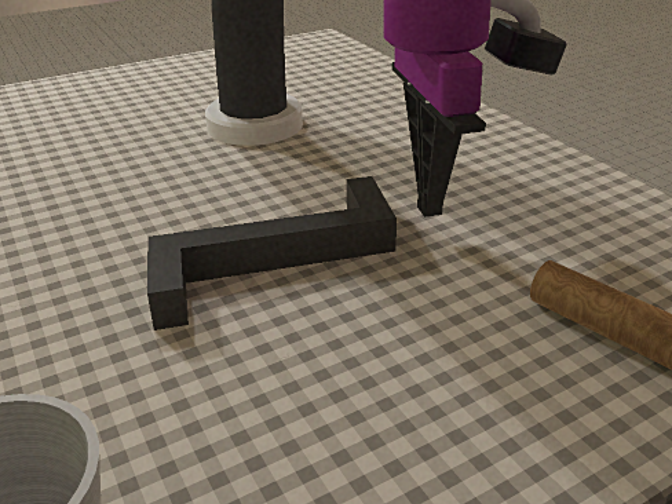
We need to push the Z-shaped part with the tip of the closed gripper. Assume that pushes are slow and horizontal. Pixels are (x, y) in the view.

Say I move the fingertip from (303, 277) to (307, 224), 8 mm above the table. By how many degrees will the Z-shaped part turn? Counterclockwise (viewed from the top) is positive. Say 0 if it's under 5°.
23
